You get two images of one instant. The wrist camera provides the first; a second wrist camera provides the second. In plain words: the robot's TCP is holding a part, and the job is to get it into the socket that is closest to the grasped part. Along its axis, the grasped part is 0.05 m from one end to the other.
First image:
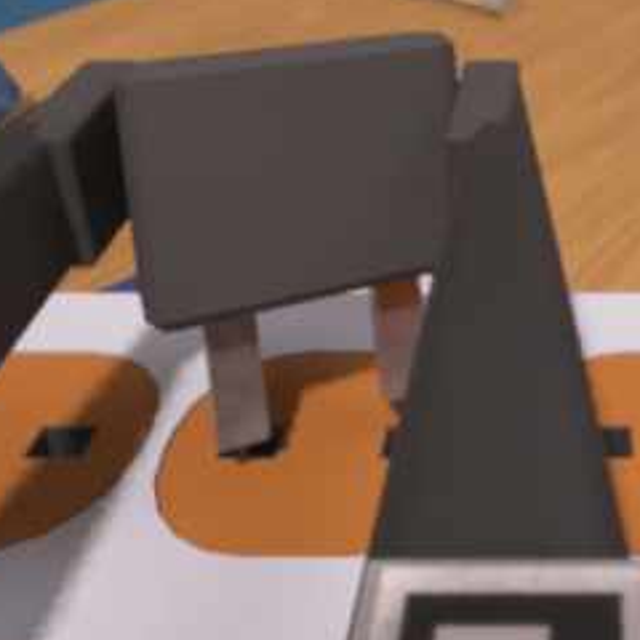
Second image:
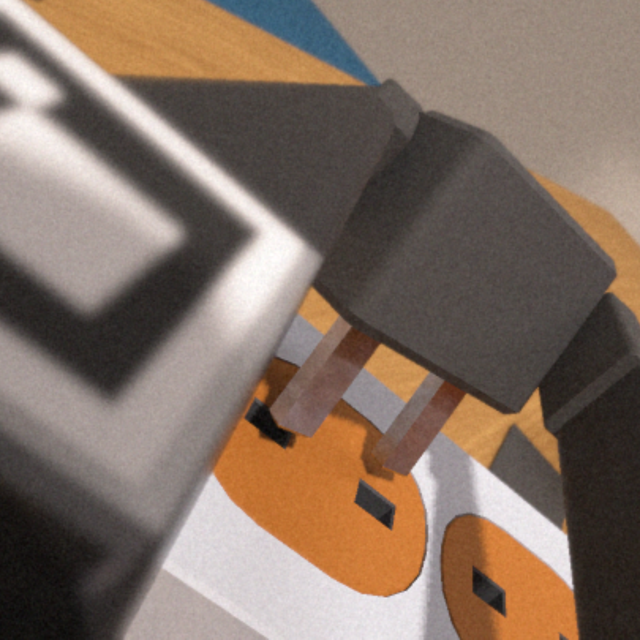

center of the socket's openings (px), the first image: (332, 441)
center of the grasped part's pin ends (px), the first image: (327, 417)
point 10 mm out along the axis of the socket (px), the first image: (324, 384)
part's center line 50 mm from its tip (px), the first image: (286, 50)
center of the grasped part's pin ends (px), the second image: (341, 447)
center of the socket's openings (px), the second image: (324, 464)
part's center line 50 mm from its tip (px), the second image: (527, 193)
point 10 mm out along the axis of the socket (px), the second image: (366, 426)
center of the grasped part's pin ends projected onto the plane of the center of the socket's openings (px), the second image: (323, 464)
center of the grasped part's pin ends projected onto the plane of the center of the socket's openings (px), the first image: (330, 441)

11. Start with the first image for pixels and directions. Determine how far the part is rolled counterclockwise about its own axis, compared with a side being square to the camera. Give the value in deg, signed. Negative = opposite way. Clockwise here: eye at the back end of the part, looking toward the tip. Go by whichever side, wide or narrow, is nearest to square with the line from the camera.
10

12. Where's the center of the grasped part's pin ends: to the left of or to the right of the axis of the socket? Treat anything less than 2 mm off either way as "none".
none

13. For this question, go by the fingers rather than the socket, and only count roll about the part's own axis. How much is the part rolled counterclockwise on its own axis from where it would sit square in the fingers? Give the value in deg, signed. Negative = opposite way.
27

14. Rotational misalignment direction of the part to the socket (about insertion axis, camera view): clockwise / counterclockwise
counterclockwise

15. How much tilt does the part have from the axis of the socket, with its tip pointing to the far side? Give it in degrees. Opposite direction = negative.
-21

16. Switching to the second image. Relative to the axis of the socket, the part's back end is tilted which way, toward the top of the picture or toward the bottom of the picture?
up
